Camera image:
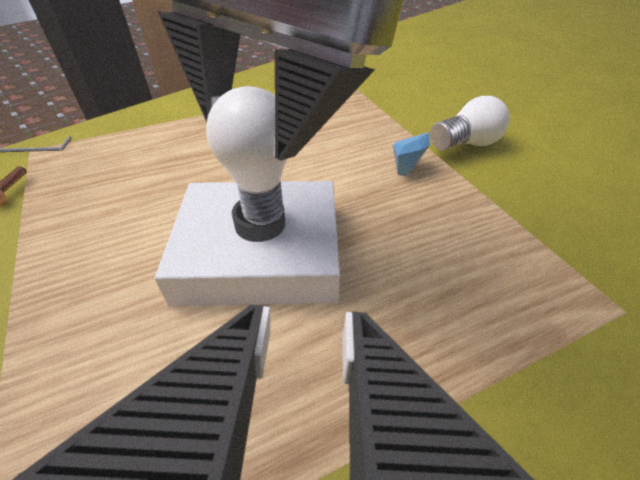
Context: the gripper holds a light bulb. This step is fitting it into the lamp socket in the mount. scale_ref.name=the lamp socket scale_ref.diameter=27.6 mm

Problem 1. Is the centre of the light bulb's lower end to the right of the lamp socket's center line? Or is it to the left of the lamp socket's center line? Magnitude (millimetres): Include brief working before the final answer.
Bottom at (263,211), lamp socket at (257,209)
Gap along the axis ≈ 1.1 mm
Pushed straight in, it lands at (263,213)
Its miss has a component of 5.1 px to the right
Scale that way ≈ 1.6 px/mm
Offset = 5.1 / 1.6 = 3.2 mm
=> Right, 3.2 mm
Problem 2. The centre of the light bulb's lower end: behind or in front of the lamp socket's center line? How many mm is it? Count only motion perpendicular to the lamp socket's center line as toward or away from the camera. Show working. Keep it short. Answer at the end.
Bottom at (263,211), lamp socket at (257,209)
Gap along the axis ≈ 1.1 mm
Pushed straight in, it lands at (263,213)
Its miss has a component of 4.5 px toward the viewer
Scale that way ≈ 1.03 px/mm
Offset = 4.5 / 1.03 = 4.4 mm
=> In front, 4.4 mm
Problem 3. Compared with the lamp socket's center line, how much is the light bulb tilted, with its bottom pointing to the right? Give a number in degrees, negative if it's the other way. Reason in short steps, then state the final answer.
Bottom at (263,211)
50 mm back along its center line: (252,141)
If it were straight, that would be at (252,141)
The difference has a component of 0.0 px to the left
At about 1.9 px/mm, that's 0.0 / 1.9 = 0.0 mm
Its rear end leans asin(0.0 / 50) = 0° that way
=> 0
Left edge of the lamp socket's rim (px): (236,212)
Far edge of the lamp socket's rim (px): (255,196)
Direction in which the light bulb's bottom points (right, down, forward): [0.00, 0.69, 0.72]
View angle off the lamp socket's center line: 50°
